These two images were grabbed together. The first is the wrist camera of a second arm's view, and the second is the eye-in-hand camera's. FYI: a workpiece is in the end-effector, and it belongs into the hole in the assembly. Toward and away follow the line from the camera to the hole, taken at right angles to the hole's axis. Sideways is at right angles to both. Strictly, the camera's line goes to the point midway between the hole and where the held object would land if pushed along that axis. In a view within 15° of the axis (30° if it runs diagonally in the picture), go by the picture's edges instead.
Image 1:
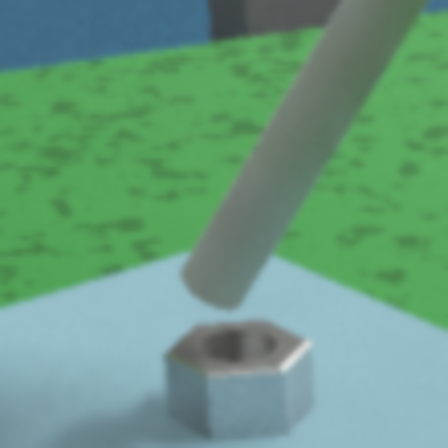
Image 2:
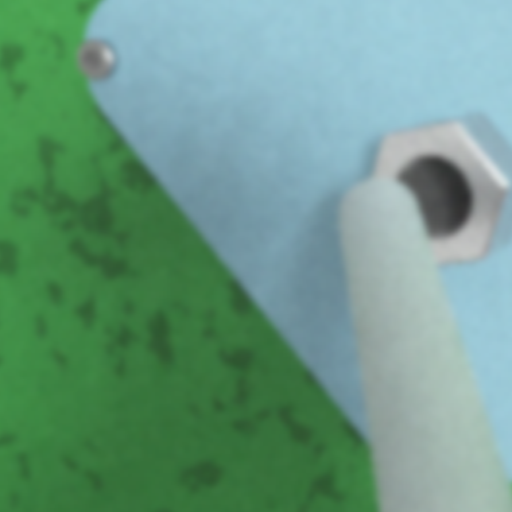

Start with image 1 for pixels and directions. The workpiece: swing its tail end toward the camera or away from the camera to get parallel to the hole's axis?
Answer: away

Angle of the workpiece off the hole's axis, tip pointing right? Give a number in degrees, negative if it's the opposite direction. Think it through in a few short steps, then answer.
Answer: Tip at (211, 286)
30 mm back along its center line: (312, 120)
If it were straight, that would be at (198, 80)
The difference has a component of 111.1 px right
At about 7.49 px/mm, that's 111.1 / 7.49 = 14.8 mm
Its tail end leans asin(14.8 / 30) = 30° that way, so its tip points left
Final answer: -30

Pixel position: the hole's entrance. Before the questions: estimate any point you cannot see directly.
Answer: (237, 345)

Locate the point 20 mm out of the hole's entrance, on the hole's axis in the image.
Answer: (229, 210)

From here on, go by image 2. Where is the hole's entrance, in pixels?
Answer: (432, 197)

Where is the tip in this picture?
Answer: (378, 215)

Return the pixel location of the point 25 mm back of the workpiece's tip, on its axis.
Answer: (398, 300)

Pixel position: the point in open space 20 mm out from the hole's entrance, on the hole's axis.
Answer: (358, 230)

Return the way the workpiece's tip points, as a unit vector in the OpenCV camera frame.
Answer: [-0.22, -0.36, 0.91]

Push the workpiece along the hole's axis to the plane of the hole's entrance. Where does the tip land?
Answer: (411, 201)

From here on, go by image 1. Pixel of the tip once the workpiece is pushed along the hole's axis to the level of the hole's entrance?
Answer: (214, 347)

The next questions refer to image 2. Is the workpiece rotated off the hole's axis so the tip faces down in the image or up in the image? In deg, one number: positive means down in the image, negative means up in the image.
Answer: -20

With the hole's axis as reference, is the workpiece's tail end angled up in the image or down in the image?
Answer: down
